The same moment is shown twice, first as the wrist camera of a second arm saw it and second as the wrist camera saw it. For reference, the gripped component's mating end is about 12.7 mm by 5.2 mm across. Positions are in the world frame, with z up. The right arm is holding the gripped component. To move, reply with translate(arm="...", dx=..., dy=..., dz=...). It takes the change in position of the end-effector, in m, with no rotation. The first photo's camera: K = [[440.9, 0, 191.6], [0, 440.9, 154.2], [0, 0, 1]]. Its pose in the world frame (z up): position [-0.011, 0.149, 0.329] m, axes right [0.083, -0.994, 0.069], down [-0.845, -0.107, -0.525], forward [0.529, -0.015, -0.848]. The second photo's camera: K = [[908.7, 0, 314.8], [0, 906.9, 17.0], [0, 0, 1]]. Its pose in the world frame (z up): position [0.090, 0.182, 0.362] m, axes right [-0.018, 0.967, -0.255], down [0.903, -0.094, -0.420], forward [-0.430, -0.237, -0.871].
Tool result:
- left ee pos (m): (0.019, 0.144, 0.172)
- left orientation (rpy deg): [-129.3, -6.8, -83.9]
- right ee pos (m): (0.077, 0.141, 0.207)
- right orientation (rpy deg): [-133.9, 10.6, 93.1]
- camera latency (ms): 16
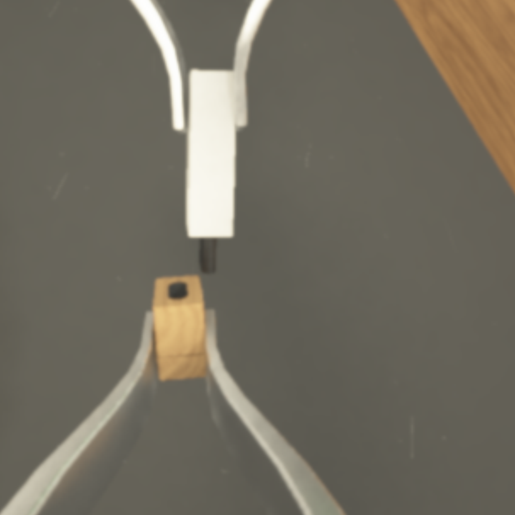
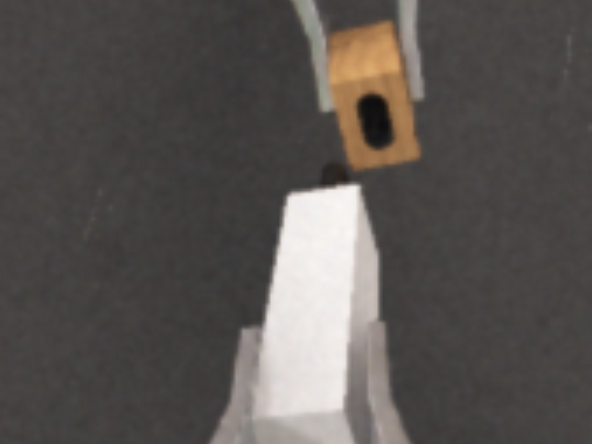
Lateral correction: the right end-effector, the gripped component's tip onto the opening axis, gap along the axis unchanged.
translate(arm="right", dx=-0.009, dy=0.010, dz=0.009)
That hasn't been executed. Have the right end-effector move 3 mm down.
translate(arm="right", dx=0.000, dy=0.000, dz=-0.003)
